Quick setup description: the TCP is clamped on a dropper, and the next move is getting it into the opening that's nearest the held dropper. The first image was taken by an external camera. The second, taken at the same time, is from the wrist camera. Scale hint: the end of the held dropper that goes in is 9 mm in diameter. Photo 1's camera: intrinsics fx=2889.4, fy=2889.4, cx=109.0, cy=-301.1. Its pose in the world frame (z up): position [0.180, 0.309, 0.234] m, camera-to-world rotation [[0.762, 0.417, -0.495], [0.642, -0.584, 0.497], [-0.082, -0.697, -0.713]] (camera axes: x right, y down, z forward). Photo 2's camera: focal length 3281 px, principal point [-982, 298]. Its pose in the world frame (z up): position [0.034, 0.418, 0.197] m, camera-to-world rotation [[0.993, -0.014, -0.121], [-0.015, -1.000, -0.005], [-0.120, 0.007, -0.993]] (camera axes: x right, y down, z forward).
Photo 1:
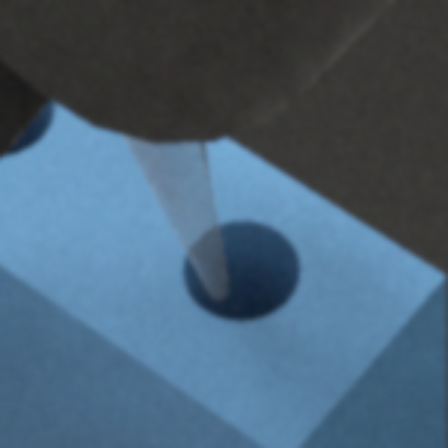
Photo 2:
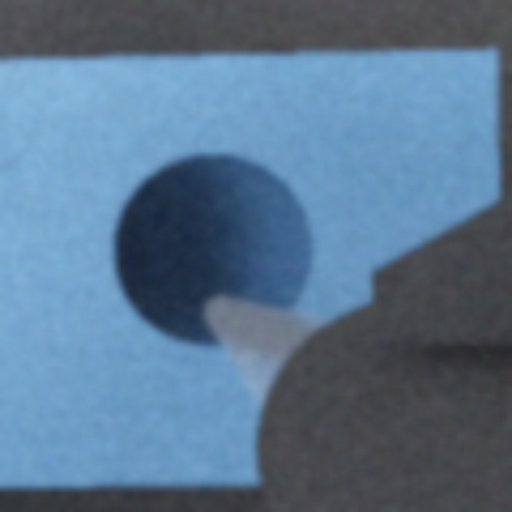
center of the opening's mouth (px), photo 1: [241, 270]
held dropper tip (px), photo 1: [218, 290]
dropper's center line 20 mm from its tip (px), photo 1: [180, 177]
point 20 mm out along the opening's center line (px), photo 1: [230, 143]
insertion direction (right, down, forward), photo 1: [0.08, 0.70, 0.71]
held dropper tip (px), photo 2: [221, 312]
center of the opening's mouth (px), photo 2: [212, 250]
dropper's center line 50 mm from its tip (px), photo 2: [460, 477]
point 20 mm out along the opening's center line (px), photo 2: [309, 246]
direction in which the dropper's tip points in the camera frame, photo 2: [0.16, -0.13, 0.98]
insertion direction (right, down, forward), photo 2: [0.12, -0.01, 0.99]
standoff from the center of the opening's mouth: 1.1 mm
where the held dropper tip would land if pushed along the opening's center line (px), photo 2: [216, 312]
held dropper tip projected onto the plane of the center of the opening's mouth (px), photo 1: [219, 297]
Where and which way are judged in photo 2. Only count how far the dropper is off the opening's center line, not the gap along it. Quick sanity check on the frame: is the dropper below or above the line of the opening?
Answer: Below
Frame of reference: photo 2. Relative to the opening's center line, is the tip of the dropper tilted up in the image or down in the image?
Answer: up
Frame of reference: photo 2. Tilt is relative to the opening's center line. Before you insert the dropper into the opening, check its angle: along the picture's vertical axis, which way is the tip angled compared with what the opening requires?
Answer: Up
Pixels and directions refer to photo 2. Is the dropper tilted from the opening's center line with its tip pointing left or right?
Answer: right
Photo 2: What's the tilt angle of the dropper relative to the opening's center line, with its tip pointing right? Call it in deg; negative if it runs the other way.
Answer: 3
